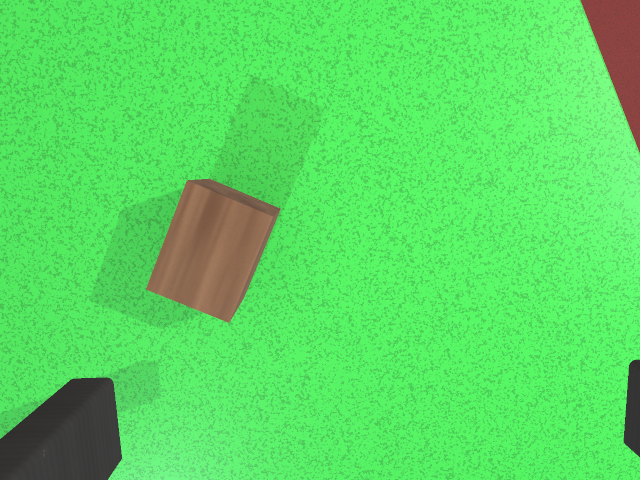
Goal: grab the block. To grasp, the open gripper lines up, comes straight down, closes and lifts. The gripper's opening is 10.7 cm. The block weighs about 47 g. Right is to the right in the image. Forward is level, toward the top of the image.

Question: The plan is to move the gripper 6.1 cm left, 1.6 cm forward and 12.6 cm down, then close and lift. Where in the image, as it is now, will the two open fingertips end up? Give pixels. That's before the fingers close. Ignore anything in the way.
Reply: (104, 245) and (326, 238)

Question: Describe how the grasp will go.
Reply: It's held firmly, and lifts cleanly.

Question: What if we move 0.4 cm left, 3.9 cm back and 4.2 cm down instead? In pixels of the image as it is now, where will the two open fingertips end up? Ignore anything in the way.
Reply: (173, 462) and (511, 451)

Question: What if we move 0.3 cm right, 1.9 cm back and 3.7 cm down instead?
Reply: (188, 409) and (546, 397)

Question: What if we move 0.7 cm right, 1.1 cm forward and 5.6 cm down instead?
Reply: (213, 295) and (537, 284)

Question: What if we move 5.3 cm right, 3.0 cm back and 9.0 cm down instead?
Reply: (343, 368) and (600, 360)
